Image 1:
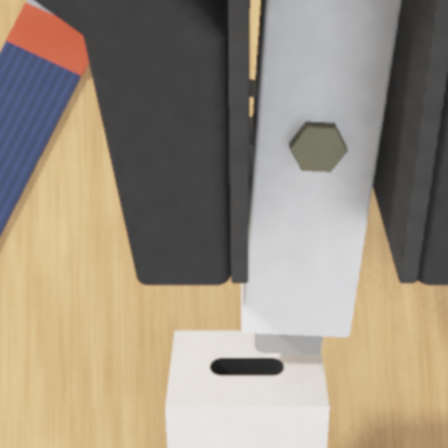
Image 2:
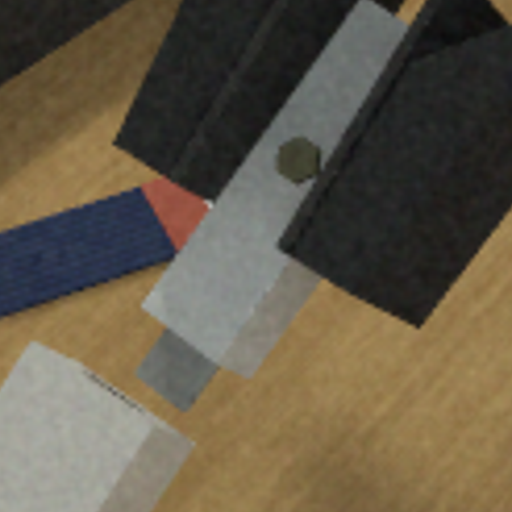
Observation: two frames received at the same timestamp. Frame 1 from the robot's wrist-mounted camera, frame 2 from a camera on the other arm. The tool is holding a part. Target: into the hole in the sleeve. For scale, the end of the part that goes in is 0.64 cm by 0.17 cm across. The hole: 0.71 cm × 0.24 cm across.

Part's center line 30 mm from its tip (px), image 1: (320, 48)

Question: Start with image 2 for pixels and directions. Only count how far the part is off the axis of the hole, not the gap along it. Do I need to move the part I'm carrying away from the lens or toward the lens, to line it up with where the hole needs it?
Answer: I need to move it away from the lens.

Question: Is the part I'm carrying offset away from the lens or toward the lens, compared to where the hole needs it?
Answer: It's offset toward the lens.

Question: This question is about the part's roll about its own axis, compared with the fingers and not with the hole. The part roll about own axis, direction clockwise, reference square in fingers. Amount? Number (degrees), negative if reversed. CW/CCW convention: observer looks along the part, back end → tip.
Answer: 0.0
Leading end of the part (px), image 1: (287, 347)

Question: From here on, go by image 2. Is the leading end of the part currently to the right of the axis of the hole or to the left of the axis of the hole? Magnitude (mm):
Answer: Right, 3.4 mm

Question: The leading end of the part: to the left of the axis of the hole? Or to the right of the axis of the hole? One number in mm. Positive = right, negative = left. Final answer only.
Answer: +3.4
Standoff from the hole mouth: 2.3 mm
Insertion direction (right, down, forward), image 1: [0.00, 0.92, 0.40]

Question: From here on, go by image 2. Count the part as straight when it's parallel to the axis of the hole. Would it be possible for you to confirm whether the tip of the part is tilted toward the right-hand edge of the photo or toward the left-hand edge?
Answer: It is tilted toward the left-hand edge.

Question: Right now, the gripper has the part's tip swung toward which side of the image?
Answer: Left

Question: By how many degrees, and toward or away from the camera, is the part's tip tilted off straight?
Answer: 2.8 degrees, away from the camera.
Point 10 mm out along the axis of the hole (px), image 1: (247, 280)

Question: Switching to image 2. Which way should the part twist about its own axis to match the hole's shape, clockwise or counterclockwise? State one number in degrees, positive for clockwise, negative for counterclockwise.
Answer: 0.0
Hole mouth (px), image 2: (114, 392)
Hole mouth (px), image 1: (246, 366)
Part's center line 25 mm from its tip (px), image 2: (323, 165)
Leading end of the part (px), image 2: (159, 393)
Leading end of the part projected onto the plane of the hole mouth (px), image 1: (286, 366)
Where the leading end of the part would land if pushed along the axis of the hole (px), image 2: (146, 414)

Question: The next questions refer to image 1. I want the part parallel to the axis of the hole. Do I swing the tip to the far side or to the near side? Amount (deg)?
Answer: Near side, 1.4 degrees

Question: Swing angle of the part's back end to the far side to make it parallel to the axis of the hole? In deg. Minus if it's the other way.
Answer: +1.4
